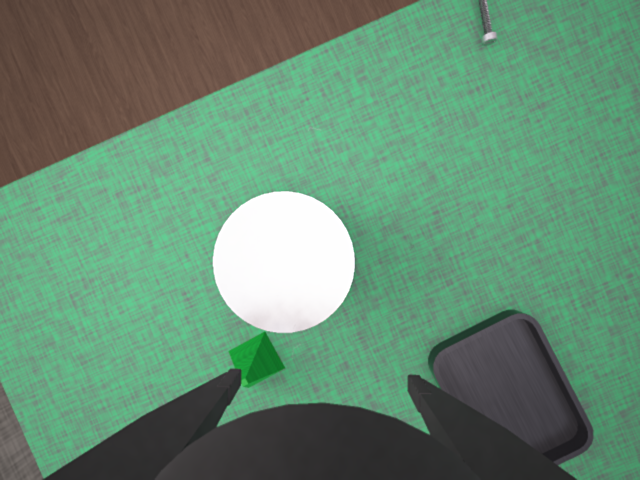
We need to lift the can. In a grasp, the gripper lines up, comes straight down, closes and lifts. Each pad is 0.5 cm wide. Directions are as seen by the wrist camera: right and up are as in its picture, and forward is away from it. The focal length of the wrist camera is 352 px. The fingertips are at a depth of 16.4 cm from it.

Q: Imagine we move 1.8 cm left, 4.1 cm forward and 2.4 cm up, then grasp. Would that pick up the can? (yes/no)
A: no

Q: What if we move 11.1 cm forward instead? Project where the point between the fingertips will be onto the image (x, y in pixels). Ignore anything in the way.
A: (322, 323)
